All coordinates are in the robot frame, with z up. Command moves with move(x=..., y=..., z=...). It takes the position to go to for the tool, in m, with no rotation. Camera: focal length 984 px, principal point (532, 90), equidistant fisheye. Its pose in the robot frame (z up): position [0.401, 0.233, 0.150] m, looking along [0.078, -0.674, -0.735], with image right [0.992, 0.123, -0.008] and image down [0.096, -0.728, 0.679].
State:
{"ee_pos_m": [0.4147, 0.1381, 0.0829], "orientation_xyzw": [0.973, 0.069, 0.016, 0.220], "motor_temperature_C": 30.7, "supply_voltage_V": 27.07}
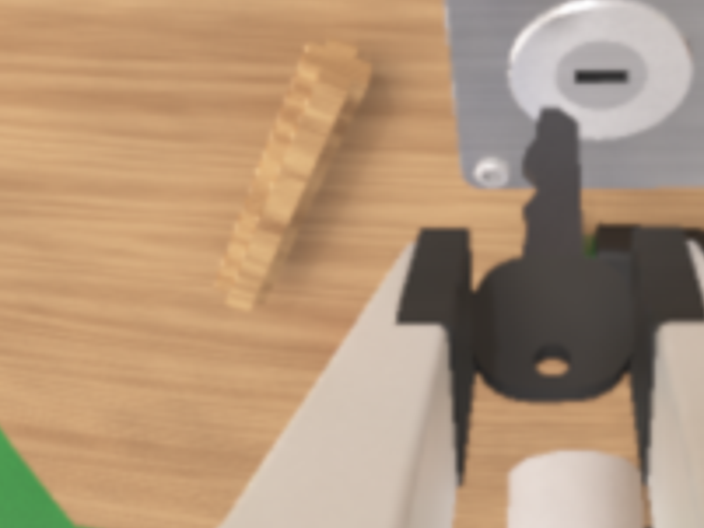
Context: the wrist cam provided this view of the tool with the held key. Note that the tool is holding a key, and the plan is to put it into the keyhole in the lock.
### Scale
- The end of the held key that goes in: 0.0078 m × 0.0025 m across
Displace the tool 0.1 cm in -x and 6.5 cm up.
move(x=0.4137, y=0.1381, z=0.1479)
